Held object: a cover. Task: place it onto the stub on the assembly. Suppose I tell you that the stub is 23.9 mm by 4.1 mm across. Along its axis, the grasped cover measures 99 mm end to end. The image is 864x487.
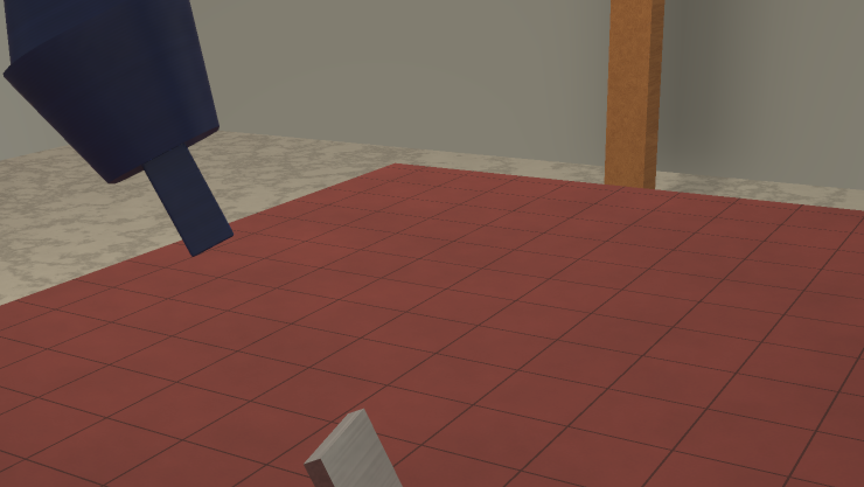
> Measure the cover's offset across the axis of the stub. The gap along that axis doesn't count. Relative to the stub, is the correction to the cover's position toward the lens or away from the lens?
Toward the lens
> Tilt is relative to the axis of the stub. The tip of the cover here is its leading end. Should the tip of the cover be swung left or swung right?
It should be swung left.
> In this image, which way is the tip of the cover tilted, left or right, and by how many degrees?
Right, 2 degrees
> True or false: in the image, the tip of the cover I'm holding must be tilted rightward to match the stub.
False
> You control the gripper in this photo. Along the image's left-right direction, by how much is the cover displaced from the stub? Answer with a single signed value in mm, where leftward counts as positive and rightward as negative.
+4.6 mm
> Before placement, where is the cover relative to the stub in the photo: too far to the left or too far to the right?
It's too far to the left.
